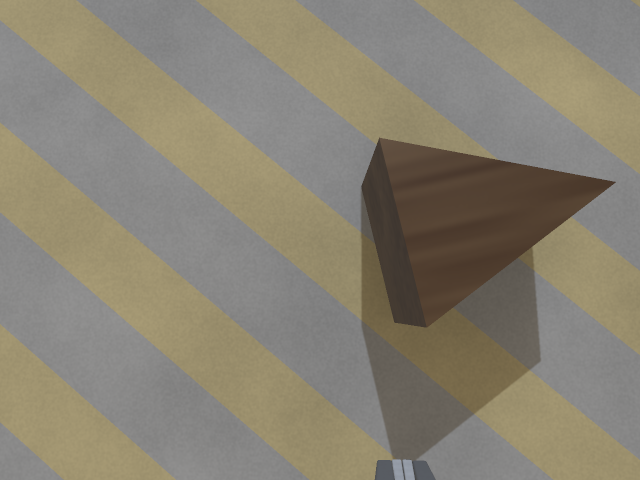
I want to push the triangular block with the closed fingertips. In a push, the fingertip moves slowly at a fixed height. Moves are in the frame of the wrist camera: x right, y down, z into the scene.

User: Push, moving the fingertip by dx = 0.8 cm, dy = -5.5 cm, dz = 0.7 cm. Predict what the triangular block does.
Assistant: It slides, and turns clockwise by about 35° (seen from above).
